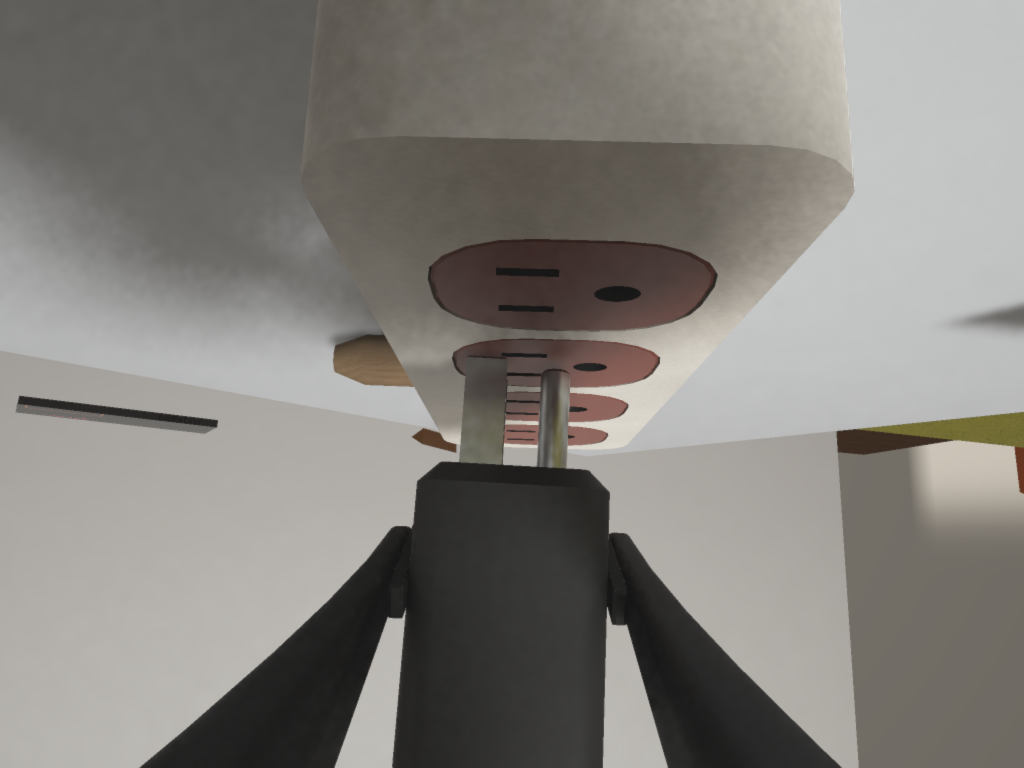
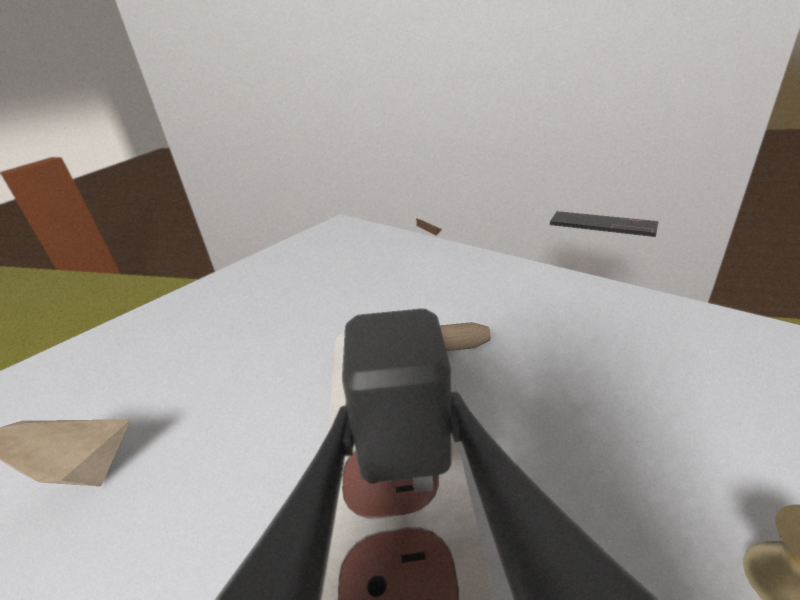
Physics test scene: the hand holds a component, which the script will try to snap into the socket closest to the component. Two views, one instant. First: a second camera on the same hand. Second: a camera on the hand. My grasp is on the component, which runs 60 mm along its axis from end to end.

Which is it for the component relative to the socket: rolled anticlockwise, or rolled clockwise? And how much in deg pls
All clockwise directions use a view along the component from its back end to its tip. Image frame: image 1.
0 degrees
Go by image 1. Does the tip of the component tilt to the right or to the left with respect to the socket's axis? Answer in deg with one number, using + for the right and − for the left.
1
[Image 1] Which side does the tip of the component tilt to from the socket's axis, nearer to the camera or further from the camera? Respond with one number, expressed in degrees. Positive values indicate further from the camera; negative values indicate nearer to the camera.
1
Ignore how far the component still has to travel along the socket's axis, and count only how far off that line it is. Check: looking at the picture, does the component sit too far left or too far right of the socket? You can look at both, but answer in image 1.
Too far left
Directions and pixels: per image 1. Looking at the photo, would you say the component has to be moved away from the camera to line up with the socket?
Yes
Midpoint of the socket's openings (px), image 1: [554, 366]
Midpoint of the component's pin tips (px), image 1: [519, 369]
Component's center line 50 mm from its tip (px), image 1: [501, 697]
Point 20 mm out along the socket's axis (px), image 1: [552, 487]
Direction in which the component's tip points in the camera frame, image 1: [0.06, -0.97, 0.25]
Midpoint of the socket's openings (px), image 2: [390, 474]
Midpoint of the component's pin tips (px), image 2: [406, 475]
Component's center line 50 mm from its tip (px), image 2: [396, 366]
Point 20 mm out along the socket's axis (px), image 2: [383, 435]
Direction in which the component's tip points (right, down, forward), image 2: [0.06, 0.84, 0.55]
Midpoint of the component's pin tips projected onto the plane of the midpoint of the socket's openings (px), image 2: [407, 477]
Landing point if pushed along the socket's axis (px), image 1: [520, 361]
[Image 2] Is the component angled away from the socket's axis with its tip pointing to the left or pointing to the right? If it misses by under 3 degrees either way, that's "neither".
neither
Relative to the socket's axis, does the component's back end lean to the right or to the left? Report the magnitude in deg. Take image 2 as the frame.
Right, 1 degree
